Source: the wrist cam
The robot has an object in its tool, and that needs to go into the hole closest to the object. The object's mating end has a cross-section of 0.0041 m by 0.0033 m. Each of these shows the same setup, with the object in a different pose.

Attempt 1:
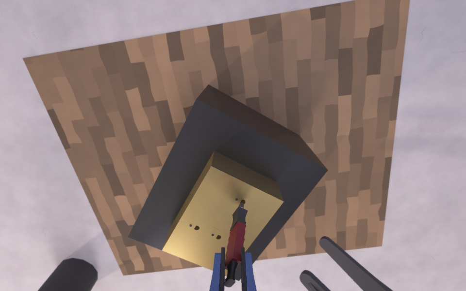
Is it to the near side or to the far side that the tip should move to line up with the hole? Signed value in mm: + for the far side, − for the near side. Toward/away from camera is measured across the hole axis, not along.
-0.4
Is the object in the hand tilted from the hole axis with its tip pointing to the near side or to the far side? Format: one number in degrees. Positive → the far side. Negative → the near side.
-7
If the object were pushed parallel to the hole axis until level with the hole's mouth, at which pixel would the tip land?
(241, 202)
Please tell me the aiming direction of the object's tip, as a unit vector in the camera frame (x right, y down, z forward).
[0.14, -0.49, 0.86]
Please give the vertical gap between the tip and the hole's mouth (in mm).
2.3

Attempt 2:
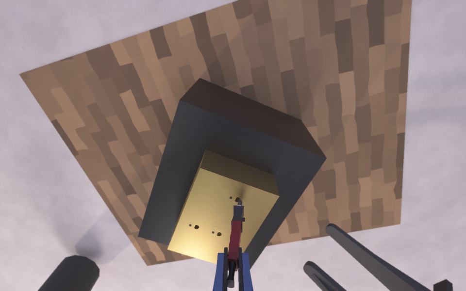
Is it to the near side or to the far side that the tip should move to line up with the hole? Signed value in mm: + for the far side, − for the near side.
-0.6
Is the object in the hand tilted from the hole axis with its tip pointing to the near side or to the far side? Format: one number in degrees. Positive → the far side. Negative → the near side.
-6
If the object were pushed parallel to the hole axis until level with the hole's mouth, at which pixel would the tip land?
(239, 200)
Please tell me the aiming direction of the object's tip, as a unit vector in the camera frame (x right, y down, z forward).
[0.11, -0.53, 0.84]
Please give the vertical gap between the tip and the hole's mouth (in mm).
1.5
